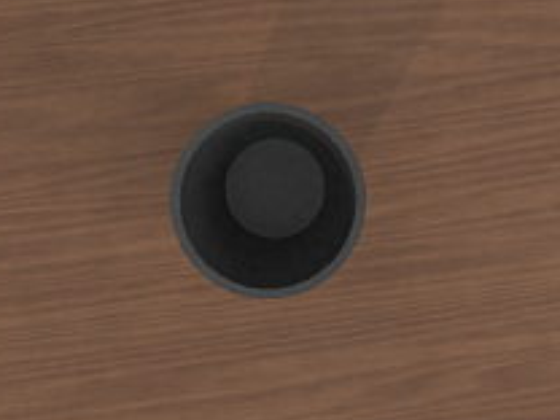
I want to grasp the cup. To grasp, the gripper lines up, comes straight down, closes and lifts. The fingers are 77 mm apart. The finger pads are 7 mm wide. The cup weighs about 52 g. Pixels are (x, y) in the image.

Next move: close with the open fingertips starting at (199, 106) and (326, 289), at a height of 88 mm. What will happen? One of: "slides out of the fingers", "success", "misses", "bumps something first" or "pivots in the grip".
misses
